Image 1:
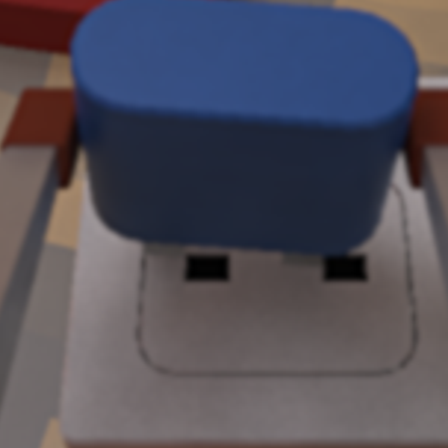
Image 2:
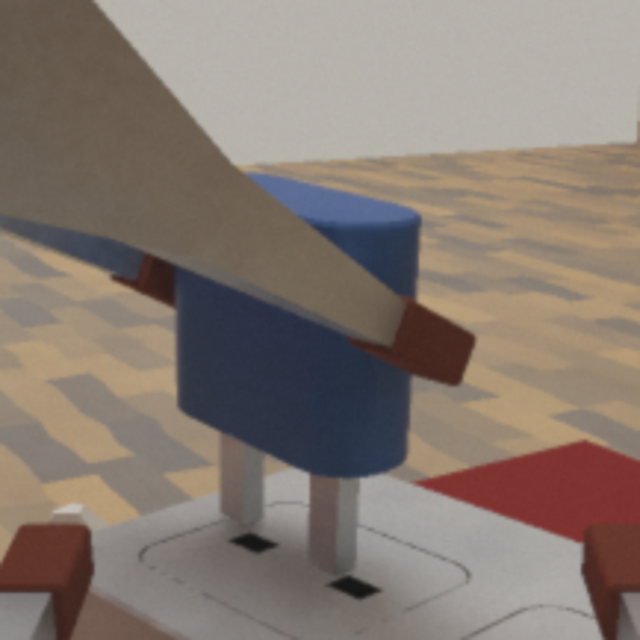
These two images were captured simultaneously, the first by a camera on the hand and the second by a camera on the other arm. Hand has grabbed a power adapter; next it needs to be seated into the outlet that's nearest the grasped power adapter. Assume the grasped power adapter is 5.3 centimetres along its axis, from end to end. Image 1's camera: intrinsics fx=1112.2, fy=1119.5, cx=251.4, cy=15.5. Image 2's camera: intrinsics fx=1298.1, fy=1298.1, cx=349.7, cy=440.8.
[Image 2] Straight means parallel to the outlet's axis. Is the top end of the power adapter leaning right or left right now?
Right
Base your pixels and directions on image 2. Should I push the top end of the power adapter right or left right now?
Left
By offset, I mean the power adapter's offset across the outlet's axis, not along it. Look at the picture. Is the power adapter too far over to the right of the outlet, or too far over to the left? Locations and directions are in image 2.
left
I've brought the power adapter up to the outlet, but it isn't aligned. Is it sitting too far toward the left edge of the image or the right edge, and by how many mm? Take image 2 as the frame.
The left edge, 3 mm
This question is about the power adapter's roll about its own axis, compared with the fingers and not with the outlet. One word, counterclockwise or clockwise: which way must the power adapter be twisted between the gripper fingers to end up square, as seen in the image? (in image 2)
counterclockwise
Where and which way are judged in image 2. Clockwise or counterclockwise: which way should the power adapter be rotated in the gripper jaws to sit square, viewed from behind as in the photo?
Counterclockwise
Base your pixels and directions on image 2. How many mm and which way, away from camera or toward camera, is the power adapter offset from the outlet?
7 mm away from the camera.
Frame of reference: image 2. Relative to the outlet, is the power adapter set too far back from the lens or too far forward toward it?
Too far back from the lens, 7 mm.
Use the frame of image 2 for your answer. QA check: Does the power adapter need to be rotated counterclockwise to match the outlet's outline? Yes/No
Yes
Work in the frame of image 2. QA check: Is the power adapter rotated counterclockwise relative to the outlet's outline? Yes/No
No
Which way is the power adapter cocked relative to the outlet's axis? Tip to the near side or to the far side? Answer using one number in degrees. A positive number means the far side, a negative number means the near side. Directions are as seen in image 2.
+2
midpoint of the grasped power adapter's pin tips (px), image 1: (233, 250)
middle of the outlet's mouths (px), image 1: (276, 267)
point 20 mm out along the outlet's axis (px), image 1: (278, 207)
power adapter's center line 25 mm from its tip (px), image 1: (238, 171)
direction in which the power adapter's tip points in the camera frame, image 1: [-0.04, 0.61, 0.79]
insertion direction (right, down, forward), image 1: [0.00, 0.61, 0.79]
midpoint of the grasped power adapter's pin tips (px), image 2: (284, 541)
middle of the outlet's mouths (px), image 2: (302, 564)
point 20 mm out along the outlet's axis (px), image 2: (302, 437)
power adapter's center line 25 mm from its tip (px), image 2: (288, 387)
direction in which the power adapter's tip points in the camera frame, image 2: [-0.04, 0.94, 0.35]
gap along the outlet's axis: 1 mm
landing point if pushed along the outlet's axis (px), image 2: (284, 546)
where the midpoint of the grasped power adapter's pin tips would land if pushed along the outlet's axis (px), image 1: (233, 252)
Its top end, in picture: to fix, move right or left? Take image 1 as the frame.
left
